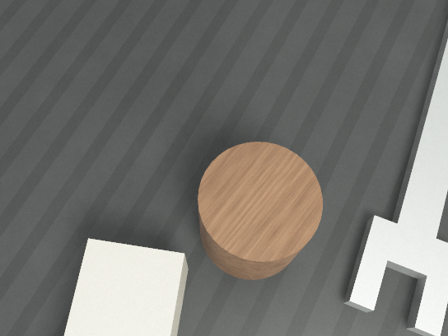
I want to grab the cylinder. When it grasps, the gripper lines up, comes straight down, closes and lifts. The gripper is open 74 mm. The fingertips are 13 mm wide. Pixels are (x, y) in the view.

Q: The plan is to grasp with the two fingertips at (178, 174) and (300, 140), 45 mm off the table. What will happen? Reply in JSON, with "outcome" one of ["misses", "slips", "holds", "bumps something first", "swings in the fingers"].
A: {"outcome": "slips"}
